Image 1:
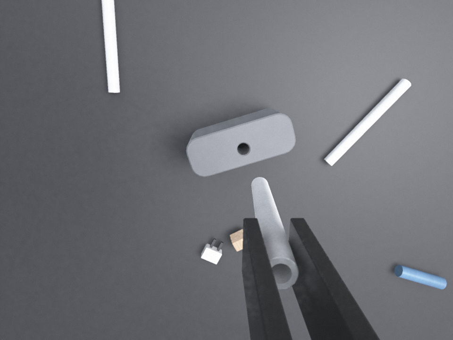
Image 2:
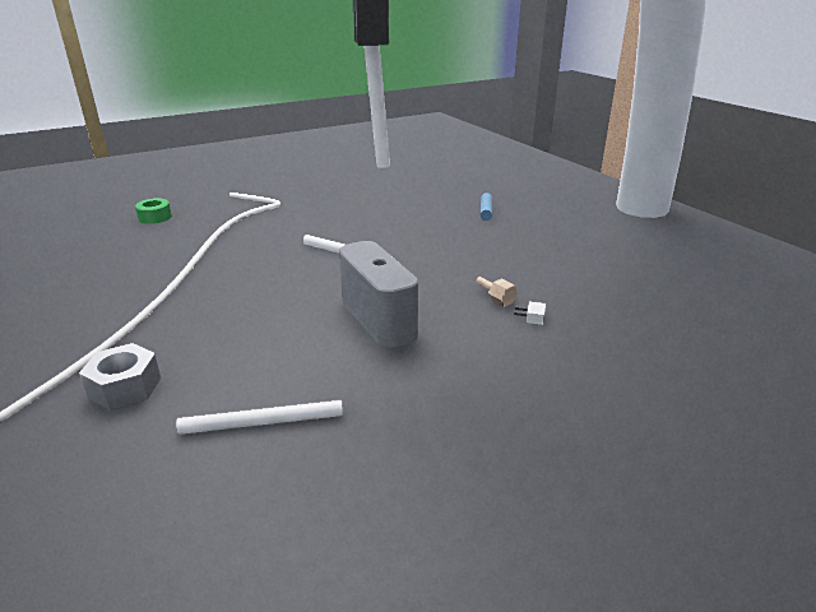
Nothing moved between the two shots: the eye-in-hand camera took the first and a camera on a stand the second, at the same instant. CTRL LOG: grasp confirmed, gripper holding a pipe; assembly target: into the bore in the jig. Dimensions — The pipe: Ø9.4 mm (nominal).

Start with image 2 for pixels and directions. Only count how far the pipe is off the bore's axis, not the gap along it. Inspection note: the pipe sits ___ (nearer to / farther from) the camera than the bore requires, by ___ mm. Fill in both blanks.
Farther from, 4.3 mm
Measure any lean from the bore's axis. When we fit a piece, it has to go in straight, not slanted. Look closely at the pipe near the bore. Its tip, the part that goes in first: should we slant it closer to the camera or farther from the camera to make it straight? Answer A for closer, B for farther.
A
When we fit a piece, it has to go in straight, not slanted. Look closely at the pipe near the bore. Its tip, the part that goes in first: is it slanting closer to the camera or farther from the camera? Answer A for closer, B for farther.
B
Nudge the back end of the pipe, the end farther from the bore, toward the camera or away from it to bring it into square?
Away from it
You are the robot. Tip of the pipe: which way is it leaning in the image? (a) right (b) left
a
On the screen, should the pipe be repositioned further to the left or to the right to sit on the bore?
It should be repositioned further to the left.
